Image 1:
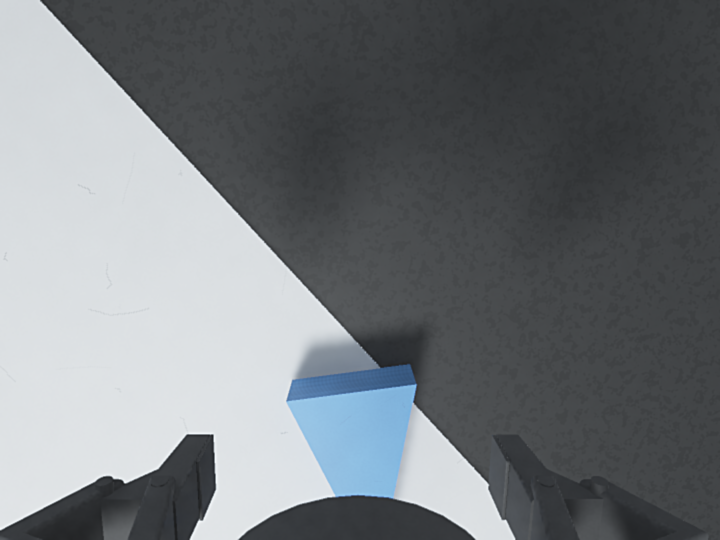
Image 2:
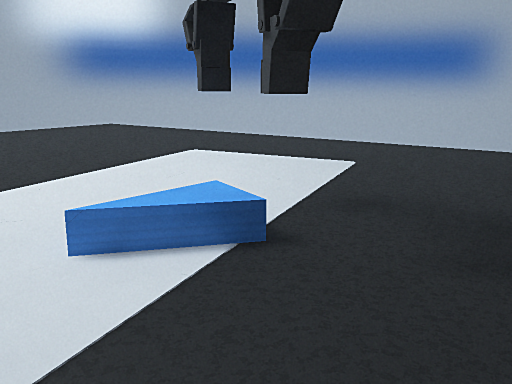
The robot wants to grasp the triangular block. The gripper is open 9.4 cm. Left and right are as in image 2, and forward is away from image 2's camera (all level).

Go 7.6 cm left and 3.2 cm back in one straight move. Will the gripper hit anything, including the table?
No
